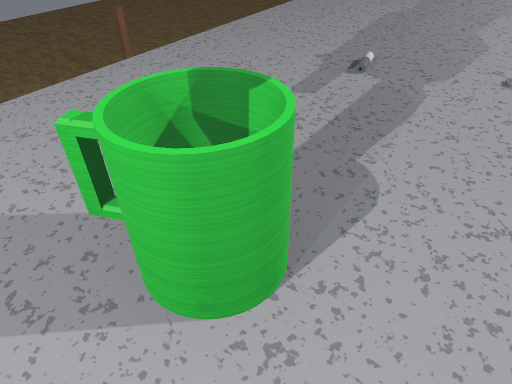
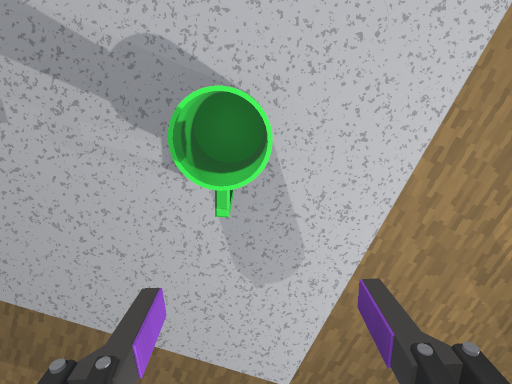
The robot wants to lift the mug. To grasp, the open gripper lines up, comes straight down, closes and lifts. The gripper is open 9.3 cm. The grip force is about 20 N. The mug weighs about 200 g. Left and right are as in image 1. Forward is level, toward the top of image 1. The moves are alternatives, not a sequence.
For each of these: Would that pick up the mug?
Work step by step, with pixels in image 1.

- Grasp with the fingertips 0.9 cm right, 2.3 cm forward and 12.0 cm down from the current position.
Open fingertips: (4, 213) and (125, 101)
Their height above the table: 6.2 cm
Way in: clear.
The fingers overlap it by 1.2 cm from their tips.
Width at the pads: 1.1 cm
Once gripped, the pads press on it head-on.
Weight: about 200 g
Center of mass: (196, 199), 5.2 cm horizontally from the middle of where it's gripped
The pads can hold that.
Answer: Yes.

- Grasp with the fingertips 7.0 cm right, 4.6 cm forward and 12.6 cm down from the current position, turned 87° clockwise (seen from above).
Open fingertips: (133, 126) and (314, 135)
Their height above the table: 5.5 cm
Way in: clear.
The fingers overlap it by 3.1 cm from their tips.
They meet a corner or a slope.
That's too steep for friction to hold.
Answer: No.

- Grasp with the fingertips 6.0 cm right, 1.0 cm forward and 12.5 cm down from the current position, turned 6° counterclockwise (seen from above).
Open fingertips: (158, 250) and (208, 119)
Their height above the table: 5.7 cm
Way in: clear.
The fingers overlap it by 2.9 cm from their tips.
Width at the pads: 7.5 cm
Once gripped, the pads press on it head-on.
Weight: about 200 g
Center of mass: (196, 199), 0.1 cm horizontally from the middle of where it's gripped
The pads can hold that.
Answer: Yes.

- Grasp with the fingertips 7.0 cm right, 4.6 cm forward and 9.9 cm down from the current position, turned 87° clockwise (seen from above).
Open fingertips: (120, 75) and (319, 82)
Their height above the table: 8.2 cm
Way in: clear.
The fingers overlap it by 0.4 cm from their tips.
They meet a corner or a slope.
That's too steep for friction to hold.
Answer: No.

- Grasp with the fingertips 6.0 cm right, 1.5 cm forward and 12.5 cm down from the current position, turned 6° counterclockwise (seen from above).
Open fingertips: (162, 239) and (210, 115)
Their height above the table: 5.6 cm
Way in: clear.
The fingers overlap it by 3.0 cm from their tips.
Width at the pads: 7.5 cm
Once gripped, the pads press on it head-on.
Weight: about 200 g
Center of mass: (196, 199), 0.1 cm horizontally from the middle of where it's gripped
The pads can hold that.
Answer: Yes.
